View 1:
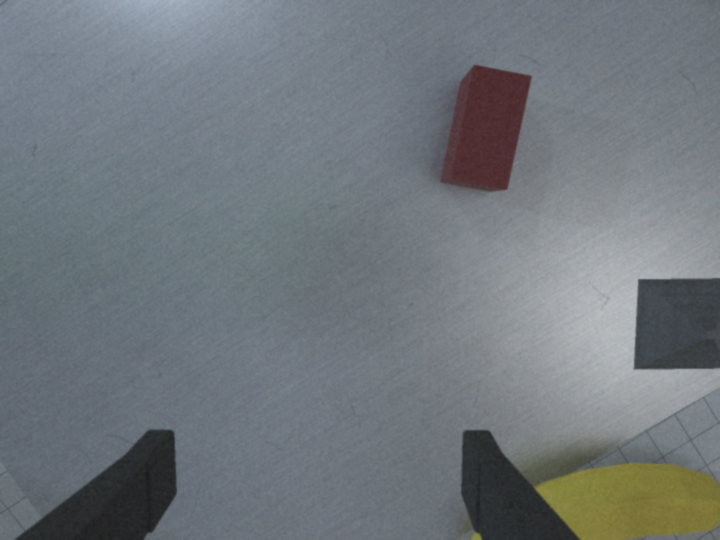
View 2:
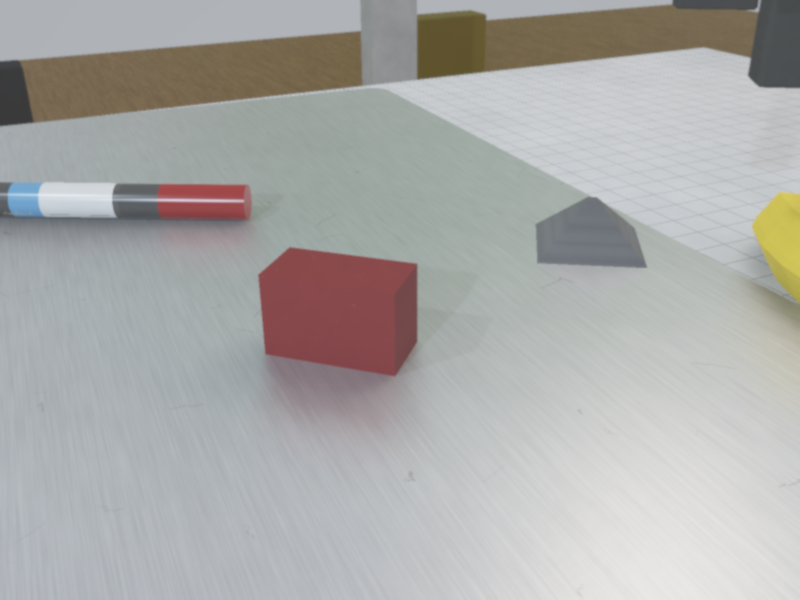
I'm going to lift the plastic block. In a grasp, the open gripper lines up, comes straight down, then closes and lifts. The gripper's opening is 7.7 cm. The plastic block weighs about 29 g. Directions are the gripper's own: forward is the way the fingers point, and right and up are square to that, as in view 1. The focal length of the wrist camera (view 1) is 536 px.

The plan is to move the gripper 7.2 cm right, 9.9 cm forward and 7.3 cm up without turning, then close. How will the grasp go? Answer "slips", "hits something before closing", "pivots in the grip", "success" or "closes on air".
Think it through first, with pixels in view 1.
Open fingertips: [411, 196] and [587, 196]
Their height above the table: 1.6 cm
Way in: clear.
The fingers overlap it by 1.4 cm from their tips.
Width at the pads: 2.3 cm
Once gripped, the pads press on it head-on.
Weight: about 29 g
Center of mass: [482, 133], 2.2 cm horizontally from the middle of where it's gripped
The pads can hold that.
Answer: success

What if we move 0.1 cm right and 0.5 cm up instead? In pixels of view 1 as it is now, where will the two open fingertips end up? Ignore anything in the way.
[178, 446] and [465, 446]

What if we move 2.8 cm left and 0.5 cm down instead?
[75, 481] and [359, 482]
